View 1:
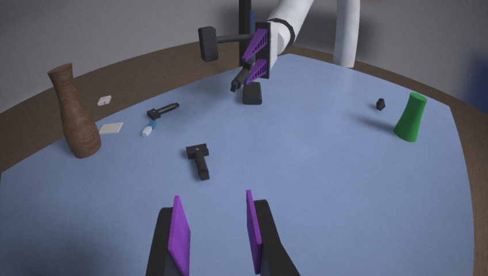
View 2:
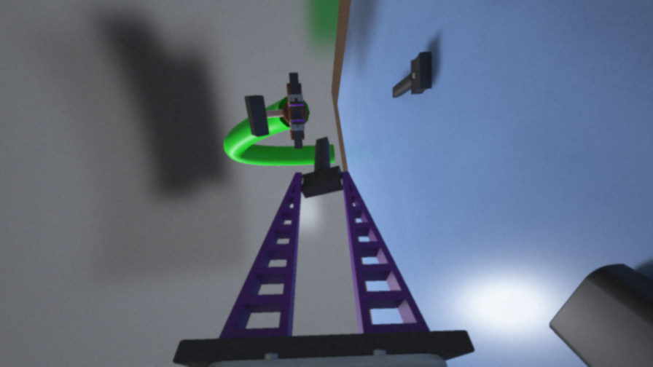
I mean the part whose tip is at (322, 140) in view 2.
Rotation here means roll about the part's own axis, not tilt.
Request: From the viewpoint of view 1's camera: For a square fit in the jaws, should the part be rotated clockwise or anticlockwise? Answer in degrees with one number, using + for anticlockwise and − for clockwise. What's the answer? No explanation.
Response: +17.5

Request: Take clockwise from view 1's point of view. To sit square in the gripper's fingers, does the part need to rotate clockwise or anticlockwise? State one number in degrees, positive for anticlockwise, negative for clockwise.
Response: +17.5
